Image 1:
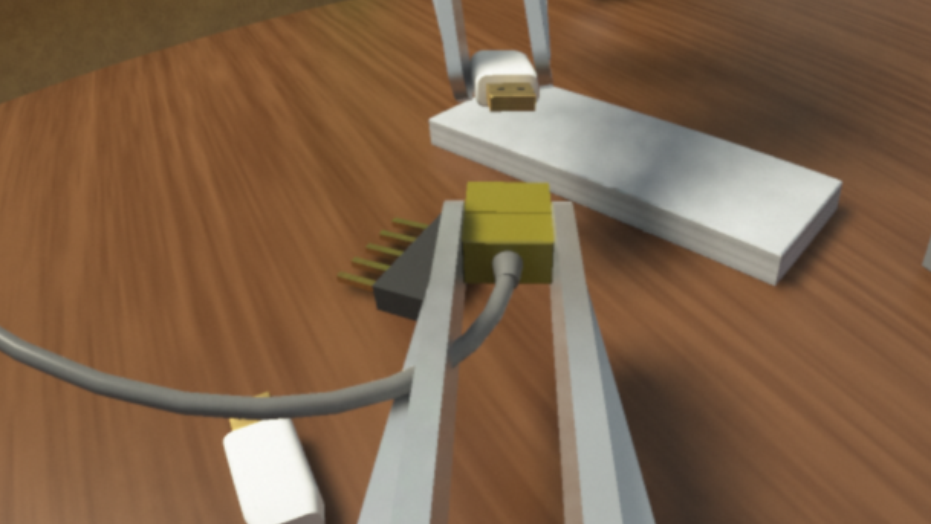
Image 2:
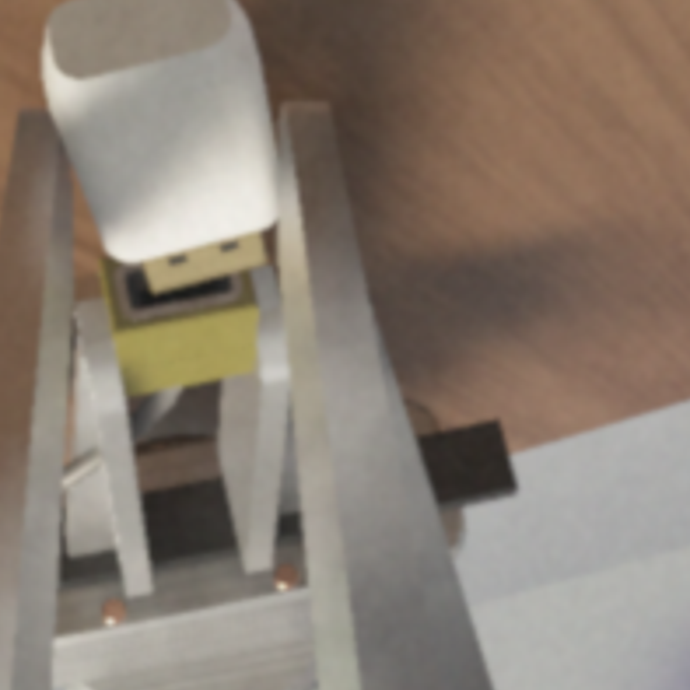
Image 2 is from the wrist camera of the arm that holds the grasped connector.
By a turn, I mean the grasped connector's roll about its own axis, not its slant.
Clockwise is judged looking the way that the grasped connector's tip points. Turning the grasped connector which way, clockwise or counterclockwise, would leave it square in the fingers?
Clockwise
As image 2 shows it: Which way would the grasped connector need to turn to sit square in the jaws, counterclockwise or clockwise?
Clockwise
